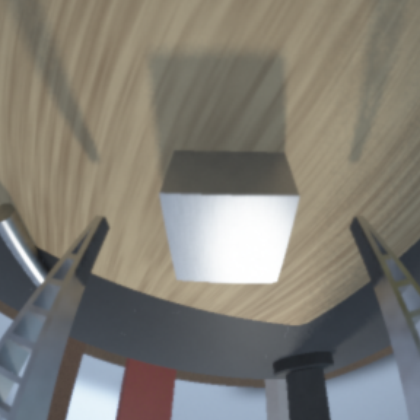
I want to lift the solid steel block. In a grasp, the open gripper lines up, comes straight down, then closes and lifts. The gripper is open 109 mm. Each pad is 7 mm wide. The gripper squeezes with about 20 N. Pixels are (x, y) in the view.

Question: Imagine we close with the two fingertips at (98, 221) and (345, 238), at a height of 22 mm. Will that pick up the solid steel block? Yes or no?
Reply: Yes
